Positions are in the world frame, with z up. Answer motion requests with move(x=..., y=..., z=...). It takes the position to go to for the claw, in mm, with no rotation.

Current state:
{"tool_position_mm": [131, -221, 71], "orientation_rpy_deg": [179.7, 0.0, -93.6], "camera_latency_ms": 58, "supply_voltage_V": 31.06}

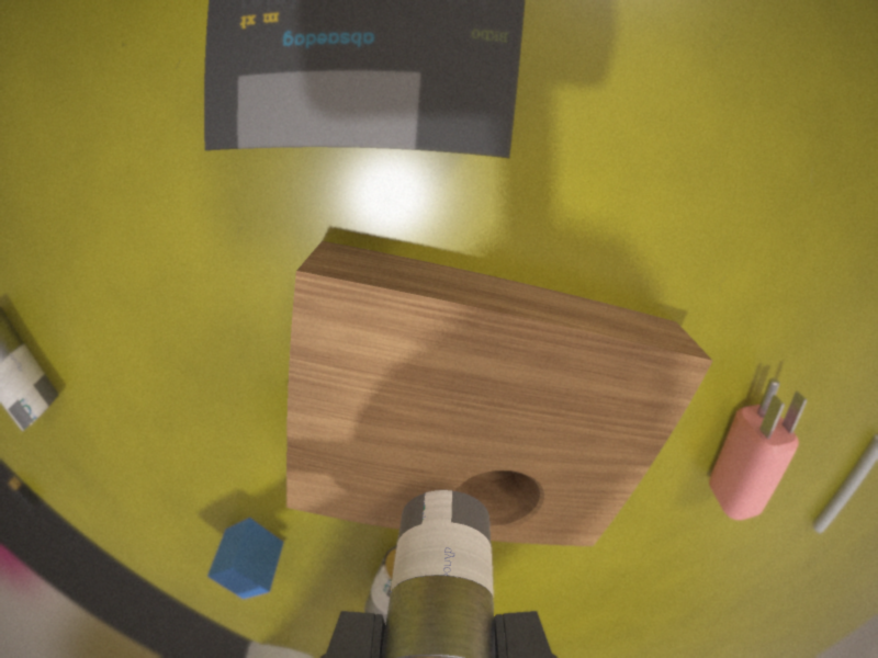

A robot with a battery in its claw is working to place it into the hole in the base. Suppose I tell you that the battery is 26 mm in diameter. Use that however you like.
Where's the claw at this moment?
[131, -221, 71]

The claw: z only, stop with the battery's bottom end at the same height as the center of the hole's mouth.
move(x=131, y=-221, z=60)
